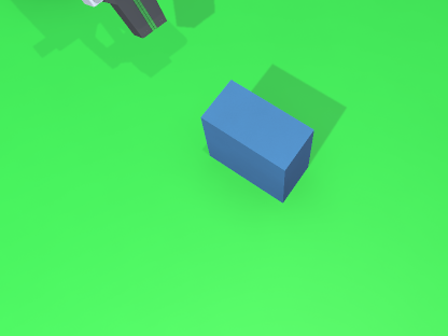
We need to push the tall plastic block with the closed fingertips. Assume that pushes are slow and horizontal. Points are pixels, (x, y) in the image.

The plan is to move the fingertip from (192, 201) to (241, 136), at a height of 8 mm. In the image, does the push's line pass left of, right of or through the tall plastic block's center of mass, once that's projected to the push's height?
Left of it

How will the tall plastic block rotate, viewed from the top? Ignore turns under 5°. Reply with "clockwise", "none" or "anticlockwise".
clockwise
